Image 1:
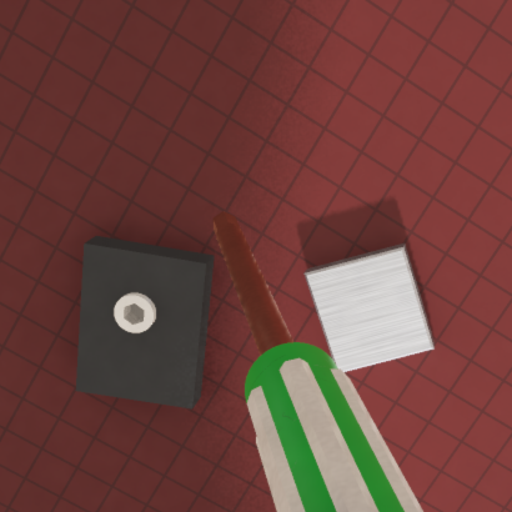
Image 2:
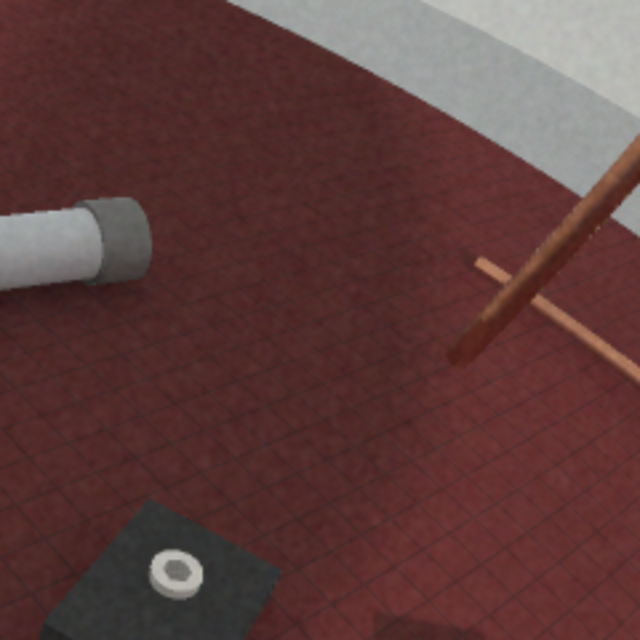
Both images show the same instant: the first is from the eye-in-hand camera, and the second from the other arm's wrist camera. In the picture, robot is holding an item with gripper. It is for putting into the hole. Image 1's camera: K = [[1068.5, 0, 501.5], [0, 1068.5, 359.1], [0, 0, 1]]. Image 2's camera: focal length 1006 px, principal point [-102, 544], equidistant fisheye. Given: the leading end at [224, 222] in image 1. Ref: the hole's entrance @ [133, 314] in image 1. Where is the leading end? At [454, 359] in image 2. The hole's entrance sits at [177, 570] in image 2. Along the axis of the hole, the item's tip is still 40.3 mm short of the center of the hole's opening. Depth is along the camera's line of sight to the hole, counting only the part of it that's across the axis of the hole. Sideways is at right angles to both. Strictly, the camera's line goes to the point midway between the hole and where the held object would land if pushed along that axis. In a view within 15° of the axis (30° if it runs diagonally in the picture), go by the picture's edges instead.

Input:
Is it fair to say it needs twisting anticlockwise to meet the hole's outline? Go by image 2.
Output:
No

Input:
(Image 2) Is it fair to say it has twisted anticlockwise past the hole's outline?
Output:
Yes

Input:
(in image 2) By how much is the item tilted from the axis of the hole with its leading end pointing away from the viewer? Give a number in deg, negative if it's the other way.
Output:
2

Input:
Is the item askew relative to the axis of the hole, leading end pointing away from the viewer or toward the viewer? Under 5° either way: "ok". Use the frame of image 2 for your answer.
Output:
ok

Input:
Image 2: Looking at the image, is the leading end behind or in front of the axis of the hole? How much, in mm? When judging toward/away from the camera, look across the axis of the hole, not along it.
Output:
32 mm behind

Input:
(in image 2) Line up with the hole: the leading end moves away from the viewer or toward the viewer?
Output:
toward

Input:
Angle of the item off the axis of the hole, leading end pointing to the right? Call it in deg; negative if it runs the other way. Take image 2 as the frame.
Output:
-18
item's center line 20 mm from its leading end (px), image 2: [529, 280]
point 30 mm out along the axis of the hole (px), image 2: [220, 439]
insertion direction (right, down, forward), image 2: [-0.03, 0.68, 0.74]
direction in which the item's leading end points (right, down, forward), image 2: [-0.27, 0.50, 0.82]
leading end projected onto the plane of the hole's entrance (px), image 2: [375, 527]
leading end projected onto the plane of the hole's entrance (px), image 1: [263, 186]
